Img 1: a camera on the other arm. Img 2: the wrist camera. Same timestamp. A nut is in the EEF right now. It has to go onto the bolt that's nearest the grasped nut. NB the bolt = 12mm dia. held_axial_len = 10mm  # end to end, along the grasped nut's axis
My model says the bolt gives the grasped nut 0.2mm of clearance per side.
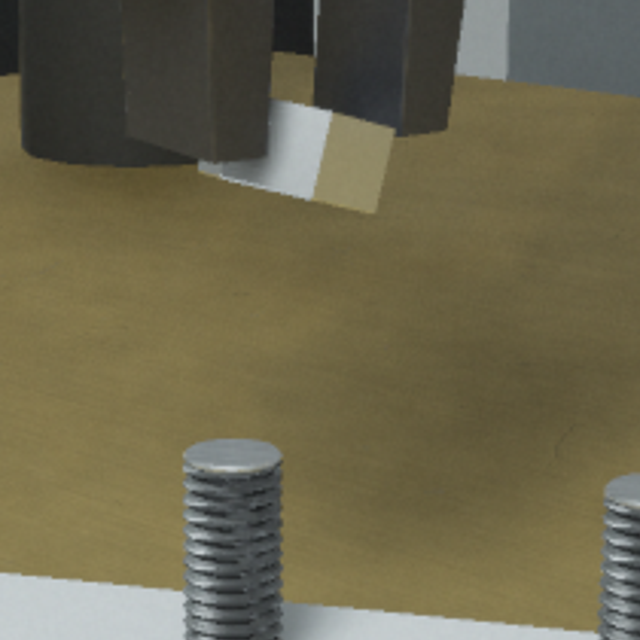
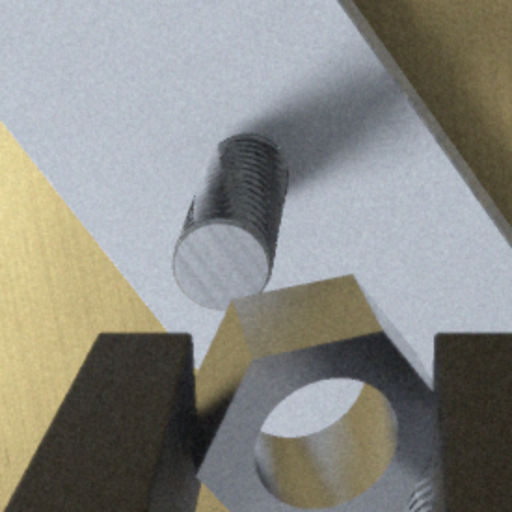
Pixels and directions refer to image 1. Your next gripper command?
Tilt the nut's back end 13 degrees to the left and 10 degrees nearer to the camera, pivoting on its leading end. Move the nut 6.1 mm to the left and 10.3 mm nearer to the camera. Then push it straight on.

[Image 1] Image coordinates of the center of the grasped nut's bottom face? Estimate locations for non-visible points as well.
[285, 193]

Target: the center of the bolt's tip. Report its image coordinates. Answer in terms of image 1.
[232, 452]

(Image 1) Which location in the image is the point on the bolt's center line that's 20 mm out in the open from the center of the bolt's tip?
[232, 285]

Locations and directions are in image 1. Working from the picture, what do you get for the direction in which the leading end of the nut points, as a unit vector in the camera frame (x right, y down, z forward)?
[-0.23, 0.97, 0.08]

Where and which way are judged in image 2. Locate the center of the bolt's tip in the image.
[221, 267]

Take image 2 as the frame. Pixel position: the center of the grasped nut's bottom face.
[301, 377]

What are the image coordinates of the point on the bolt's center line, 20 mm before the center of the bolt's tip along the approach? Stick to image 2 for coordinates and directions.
[194, 362]

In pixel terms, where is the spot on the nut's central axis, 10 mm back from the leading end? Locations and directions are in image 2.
[326, 443]

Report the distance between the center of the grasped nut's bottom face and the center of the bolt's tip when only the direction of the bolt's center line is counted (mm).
28.8 mm

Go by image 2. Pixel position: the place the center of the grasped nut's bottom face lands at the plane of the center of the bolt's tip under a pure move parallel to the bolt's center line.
[318, 236]

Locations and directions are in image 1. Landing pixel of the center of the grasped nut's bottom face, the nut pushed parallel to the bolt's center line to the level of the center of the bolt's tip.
[284, 426]
